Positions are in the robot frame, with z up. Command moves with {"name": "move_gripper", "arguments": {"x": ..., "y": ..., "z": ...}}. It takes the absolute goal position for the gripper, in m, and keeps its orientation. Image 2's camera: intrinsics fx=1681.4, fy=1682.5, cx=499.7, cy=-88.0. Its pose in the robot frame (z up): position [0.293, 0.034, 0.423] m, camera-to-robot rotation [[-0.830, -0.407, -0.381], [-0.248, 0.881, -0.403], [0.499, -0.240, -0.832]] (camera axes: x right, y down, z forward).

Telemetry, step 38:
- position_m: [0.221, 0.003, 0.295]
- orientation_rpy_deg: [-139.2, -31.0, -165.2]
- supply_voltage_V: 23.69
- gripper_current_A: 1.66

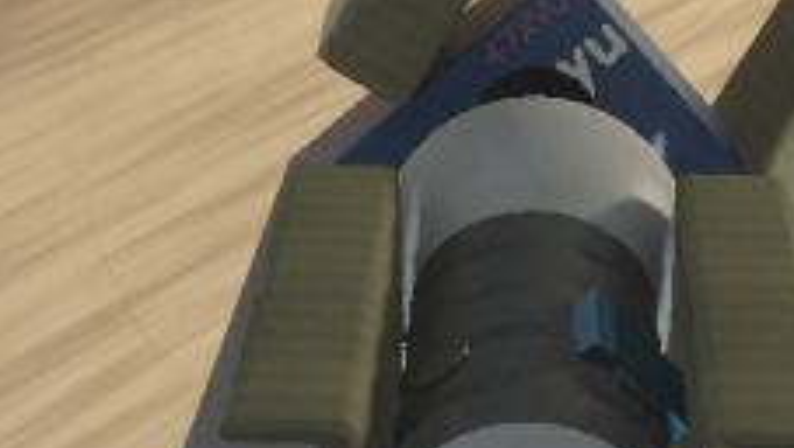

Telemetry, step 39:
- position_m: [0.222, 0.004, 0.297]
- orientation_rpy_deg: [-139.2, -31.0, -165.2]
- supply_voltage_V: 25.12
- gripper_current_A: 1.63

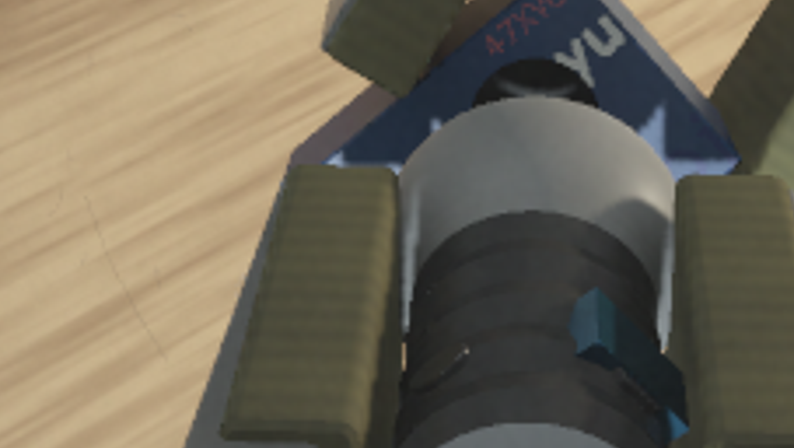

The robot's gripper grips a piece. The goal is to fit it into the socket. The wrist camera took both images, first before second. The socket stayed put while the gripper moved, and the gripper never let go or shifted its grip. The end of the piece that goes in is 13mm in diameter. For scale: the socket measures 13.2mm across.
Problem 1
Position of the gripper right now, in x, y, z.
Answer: [0.222, 0.004, 0.297]
